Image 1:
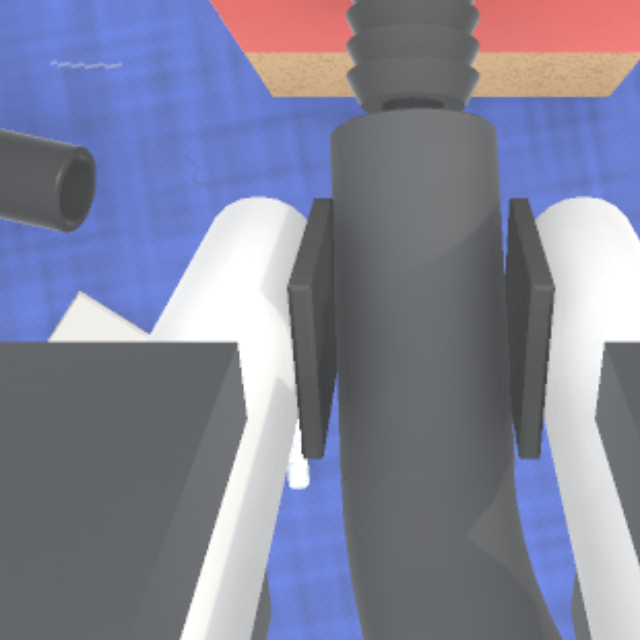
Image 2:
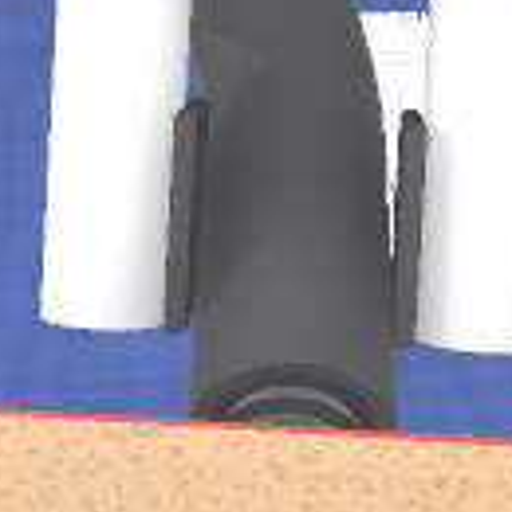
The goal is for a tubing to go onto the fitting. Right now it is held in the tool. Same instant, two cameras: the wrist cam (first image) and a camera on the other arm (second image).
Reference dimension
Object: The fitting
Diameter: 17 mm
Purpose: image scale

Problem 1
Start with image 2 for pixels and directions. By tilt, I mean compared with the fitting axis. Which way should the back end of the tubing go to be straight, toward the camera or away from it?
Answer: Away from the camera, by 4°.

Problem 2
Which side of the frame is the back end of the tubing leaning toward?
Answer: Left

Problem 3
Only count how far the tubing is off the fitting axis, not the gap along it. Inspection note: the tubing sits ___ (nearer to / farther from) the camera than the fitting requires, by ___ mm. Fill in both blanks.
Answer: Farther from, 2.7 mm

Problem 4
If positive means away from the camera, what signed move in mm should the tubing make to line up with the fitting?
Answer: -2.7 mm
